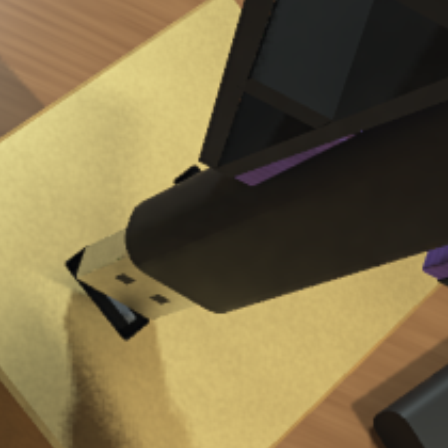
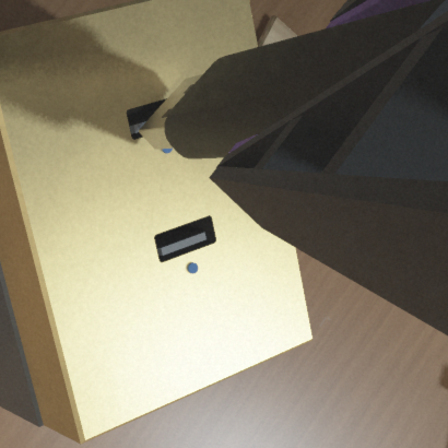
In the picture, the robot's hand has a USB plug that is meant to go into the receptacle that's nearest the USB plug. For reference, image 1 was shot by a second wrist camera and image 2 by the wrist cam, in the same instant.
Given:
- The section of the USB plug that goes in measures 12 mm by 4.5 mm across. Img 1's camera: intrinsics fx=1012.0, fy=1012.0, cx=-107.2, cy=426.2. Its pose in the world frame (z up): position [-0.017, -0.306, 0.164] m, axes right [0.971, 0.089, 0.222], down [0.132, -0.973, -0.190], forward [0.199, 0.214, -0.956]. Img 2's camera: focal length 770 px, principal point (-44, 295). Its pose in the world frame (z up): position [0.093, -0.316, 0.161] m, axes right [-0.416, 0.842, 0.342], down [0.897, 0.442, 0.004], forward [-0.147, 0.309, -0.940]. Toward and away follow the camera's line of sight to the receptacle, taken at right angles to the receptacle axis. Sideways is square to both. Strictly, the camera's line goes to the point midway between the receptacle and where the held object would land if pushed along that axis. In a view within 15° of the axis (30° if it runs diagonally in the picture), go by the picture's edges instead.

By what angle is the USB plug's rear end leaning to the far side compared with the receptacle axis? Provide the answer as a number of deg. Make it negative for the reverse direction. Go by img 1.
1.0
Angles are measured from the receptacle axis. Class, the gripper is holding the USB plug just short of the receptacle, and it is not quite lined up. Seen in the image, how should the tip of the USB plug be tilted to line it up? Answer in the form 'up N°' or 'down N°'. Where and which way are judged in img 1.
down 9.8°
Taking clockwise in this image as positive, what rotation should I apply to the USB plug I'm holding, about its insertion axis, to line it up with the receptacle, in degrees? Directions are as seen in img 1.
+31.2°
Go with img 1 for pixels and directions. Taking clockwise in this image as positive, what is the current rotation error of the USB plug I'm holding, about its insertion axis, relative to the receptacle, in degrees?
-31.2°
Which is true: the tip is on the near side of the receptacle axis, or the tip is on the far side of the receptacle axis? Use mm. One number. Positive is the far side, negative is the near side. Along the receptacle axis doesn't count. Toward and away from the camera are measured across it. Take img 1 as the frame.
0.0
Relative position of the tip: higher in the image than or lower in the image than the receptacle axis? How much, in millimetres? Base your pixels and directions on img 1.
0.0 mm
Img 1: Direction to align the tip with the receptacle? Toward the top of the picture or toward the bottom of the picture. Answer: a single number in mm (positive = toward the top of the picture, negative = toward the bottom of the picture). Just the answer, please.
0.0
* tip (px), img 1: (118, 284)
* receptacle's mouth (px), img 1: (107, 292)
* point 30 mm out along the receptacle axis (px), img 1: (254, 181)
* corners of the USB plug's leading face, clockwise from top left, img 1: (85, 245), (161, 289), (151, 321), (74, 277)
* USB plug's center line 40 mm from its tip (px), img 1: (394, 174)
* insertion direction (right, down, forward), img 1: [-0.29, 0.24, 0.93]
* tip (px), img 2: (170, 114)
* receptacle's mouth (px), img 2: (159, 116)
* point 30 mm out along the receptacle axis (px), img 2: (298, 87)
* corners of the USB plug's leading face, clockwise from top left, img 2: (185, 77), (202, 97), (154, 150), (137, 131)
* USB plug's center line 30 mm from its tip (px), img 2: (283, 96)
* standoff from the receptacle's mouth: 2.9 mm
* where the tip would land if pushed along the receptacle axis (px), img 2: (159, 116)
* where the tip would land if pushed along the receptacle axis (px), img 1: (107, 292)
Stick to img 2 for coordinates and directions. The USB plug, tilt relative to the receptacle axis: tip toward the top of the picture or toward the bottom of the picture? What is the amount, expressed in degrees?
up, 1.4°
